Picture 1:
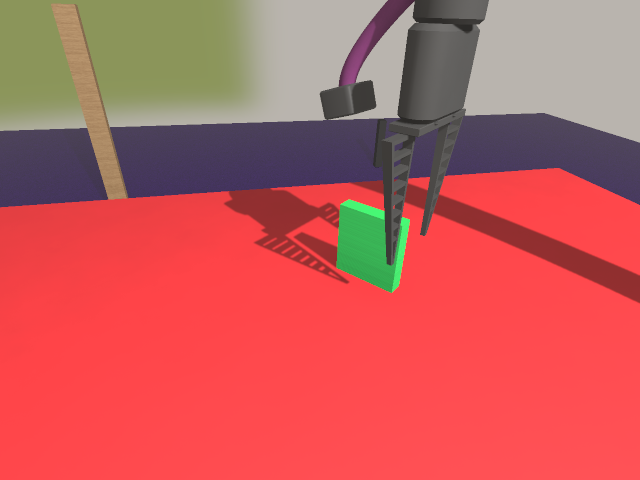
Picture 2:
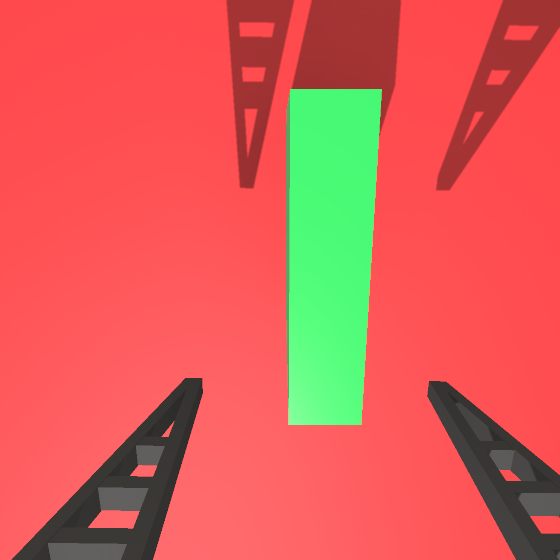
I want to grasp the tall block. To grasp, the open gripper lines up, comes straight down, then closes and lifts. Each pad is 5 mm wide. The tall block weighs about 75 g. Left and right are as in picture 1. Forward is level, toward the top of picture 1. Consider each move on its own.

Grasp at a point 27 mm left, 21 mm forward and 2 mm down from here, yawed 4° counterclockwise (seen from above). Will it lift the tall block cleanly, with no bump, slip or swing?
Yes

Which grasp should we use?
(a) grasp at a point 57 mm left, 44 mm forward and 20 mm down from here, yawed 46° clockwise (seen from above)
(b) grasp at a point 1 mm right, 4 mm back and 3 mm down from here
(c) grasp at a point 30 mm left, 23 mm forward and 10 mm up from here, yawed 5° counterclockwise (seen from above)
(c)

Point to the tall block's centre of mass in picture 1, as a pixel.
(370, 245)
